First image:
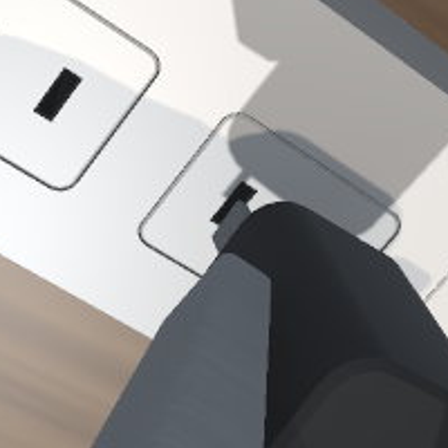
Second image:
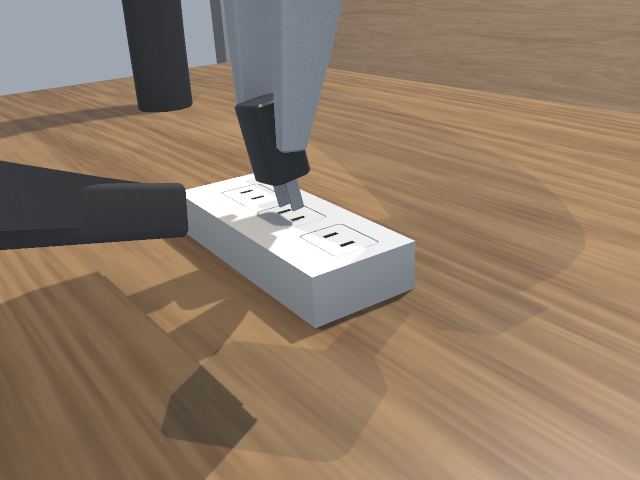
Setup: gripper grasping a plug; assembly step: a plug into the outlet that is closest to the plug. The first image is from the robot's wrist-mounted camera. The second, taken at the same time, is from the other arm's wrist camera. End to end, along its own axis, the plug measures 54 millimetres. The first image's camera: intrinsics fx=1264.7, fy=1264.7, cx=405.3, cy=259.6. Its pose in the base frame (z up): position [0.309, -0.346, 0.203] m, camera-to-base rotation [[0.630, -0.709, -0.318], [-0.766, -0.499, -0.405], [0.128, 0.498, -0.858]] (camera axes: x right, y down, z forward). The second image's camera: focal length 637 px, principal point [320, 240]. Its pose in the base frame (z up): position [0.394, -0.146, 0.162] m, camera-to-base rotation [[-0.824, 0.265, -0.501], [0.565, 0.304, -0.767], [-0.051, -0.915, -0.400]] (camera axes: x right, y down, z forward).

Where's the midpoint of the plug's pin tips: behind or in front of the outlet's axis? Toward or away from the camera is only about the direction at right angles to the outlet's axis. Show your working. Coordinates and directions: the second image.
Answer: The second image: tip at [291, 207], outlet at [291, 214]
The first image: tip at [266, 240], outlet at [271, 229]
Let g be the gap along the axis, d the offset away from the second image's camera, and s the offset to the right in the second image
s ≈ 0.5 mm
In the second image it looks 3.7 mm out along the axis: 0.93 g + 0.36 d = 3.7
In the first image it looks 1.5 mm out along the axis: 0.48 g + 0.83 d + 0.29 s = 1.5
Solving: g = 4.3 mm, d = -0.9 mm
Answer: In front
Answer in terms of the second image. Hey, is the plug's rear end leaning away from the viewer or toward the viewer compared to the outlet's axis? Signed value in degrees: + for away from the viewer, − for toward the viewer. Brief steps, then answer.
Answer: If it were straight, the plug would be seen about 70° from end-on
It's seen about 72° from end-on
Its rear end leans 72 - 70 = 2° away from the viewer, so its tip points toward the viewer
Answer: 2
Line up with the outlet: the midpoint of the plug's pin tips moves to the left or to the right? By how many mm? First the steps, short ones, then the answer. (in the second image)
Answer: Tip at [291, 207], outlet at [291, 214]
Gap along the axis ≈ 4.2 mm
Pushed straight in, it lands at [292, 215]
Its miss has a component of 1.1 px to the right
Scale that way ≈ 2.02 px/mm
Offset = 1.1 / 2.02 = 0.5 mm
Answer: Left, 0.5 mm
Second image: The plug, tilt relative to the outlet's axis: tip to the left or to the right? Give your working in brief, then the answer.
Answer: Tip at [291, 207]
50 mm back along its center line: [264, 108]
If it were straight, that would be at [284, 105]
The difference has a component of 20.0 px to the left
At about 2.16 px/mm, that's 20.0 / 2.16 = 9.3 mm
Its rear end leans asin(9.3 / 50) = 11° that way, so its tip points to the right
Answer: Right
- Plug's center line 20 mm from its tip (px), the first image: [302, 312]
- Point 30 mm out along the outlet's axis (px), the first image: [280, 349]
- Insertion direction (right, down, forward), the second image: [0.05, 0.92, 0.40]
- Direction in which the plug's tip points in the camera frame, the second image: [0.24, 0.90, 0.37]
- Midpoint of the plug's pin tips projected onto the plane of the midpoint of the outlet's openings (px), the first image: [265, 226]
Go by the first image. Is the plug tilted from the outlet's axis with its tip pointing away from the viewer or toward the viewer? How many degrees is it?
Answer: Away, 2°
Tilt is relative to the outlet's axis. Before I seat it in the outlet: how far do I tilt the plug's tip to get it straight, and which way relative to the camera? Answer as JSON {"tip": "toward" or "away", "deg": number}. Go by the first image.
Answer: {"tip": "toward", "deg": 2}
